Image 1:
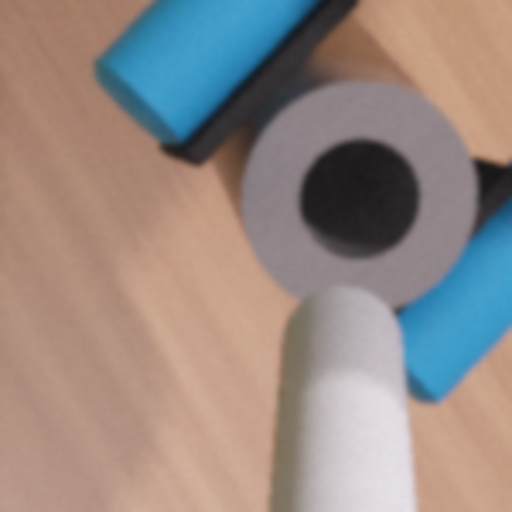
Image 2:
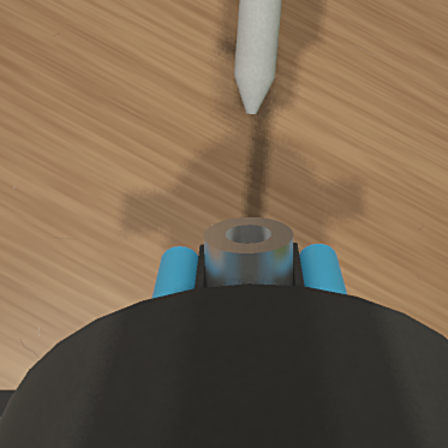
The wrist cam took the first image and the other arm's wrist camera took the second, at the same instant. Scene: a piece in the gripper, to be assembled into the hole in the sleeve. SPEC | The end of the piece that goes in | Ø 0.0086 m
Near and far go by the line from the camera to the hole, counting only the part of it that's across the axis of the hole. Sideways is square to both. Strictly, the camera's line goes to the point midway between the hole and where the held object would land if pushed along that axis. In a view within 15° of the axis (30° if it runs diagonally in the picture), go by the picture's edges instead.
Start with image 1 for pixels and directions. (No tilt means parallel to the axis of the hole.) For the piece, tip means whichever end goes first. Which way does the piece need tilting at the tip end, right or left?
Left

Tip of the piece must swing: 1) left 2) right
1

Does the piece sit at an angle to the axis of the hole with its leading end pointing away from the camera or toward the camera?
Away

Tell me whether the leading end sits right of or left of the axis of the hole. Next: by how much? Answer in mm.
6.0 mm left

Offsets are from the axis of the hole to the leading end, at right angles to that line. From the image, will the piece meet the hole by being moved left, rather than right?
No
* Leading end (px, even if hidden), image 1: (341, 318)
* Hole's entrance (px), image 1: (359, 199)
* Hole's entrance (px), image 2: (248, 233)
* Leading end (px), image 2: (251, 113)
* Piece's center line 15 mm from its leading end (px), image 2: (257, 40)
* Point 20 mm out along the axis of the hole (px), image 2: (246, 144)
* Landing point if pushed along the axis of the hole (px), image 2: (253, 223)
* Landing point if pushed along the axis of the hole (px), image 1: (298, 239)

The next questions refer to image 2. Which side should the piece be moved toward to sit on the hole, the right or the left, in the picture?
left

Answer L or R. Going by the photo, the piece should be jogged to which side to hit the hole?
L
